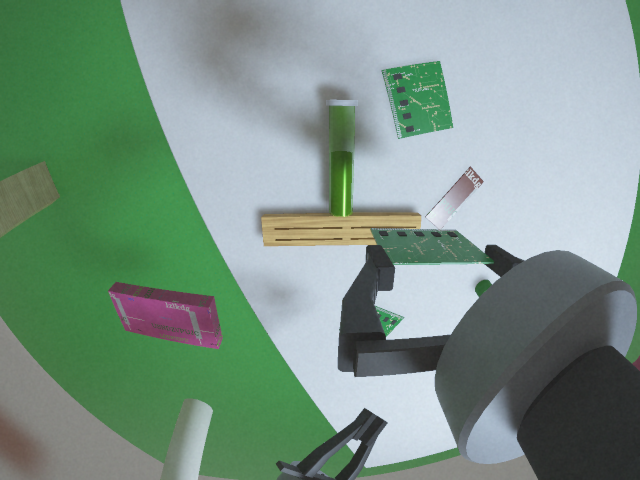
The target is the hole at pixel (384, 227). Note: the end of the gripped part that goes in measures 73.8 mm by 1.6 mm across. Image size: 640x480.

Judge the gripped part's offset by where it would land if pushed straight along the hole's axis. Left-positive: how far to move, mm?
6.4 mm
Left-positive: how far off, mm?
-6.4 mm
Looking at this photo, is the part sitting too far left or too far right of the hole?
It's sitting too far right.
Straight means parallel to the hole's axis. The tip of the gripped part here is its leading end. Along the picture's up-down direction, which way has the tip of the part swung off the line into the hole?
Upward
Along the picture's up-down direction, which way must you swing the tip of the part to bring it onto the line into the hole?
Downward
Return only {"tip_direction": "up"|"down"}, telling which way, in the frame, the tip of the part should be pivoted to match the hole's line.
{"tip_direction": "down"}
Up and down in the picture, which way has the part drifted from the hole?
Up
